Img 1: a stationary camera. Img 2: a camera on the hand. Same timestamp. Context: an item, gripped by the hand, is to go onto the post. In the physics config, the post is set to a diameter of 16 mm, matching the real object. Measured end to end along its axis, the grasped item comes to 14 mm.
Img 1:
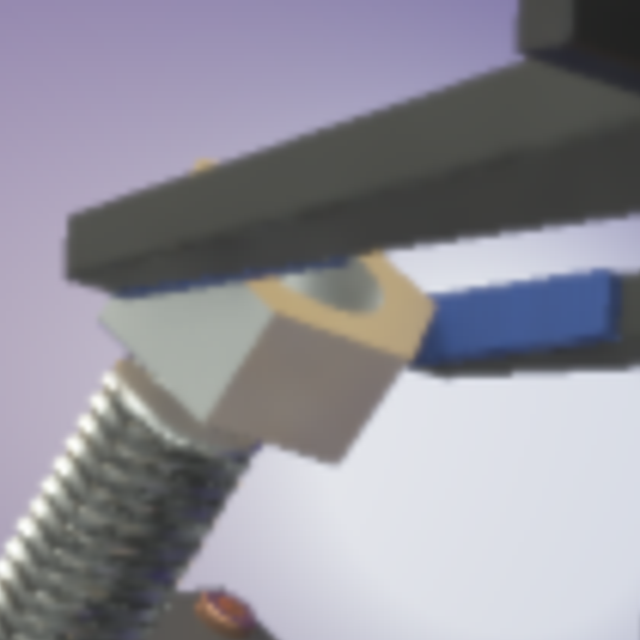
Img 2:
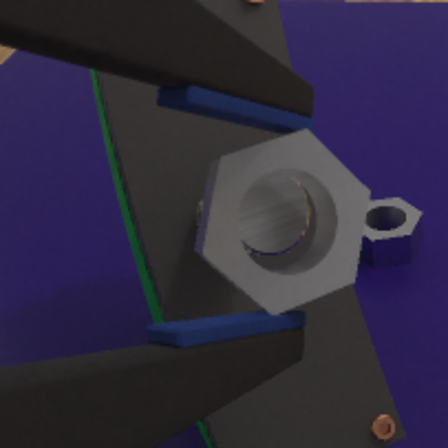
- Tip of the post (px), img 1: (191, 400)
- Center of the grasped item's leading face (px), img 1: (233, 368)
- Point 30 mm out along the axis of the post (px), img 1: (339, 148)
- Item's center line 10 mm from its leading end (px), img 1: (286, 286)
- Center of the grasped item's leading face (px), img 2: (272, 221)
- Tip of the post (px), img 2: (270, 211)
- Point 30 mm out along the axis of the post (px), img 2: (312, 204)
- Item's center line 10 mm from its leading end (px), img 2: (283, 221)
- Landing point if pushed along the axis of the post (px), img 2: (266, 221)
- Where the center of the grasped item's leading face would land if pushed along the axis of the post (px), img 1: (210, 408)
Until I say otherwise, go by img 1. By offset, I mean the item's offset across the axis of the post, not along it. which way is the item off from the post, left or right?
right
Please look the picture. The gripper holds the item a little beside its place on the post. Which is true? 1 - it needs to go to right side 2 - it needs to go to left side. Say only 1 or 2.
2
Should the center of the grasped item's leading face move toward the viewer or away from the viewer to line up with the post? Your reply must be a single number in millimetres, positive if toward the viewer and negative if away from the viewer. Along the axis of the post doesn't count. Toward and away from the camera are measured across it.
0.6
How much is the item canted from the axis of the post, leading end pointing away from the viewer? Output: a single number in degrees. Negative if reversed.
0
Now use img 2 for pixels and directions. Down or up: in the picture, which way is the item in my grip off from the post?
down
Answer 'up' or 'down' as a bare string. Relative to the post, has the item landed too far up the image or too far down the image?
down
